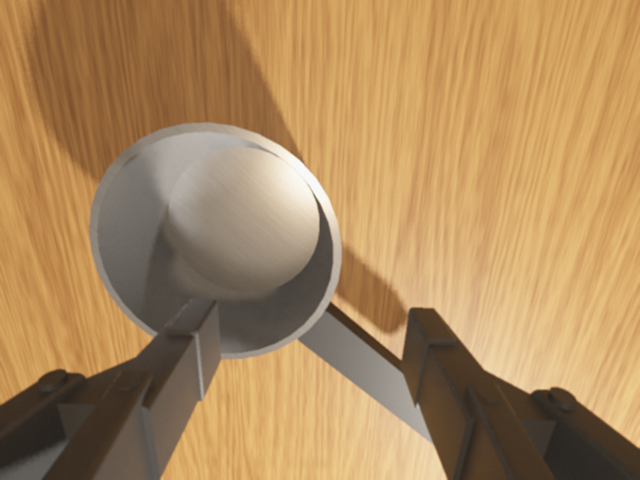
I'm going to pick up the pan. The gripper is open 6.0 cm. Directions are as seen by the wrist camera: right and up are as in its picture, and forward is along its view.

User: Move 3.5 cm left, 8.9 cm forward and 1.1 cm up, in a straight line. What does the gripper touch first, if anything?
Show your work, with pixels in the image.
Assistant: Path of the gripper's tip: (312, 334) to (258, 271)
Height above the table: 9.8 cm to 1.0 cm
After 5.6 cm, a finger hits the pan at (334, 317).
Answer: The pan

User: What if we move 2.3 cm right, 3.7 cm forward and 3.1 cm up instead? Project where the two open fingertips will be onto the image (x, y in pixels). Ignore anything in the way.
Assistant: (298, 236) and (432, 242)

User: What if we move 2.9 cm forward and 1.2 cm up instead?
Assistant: (242, 281) and (385, 286)
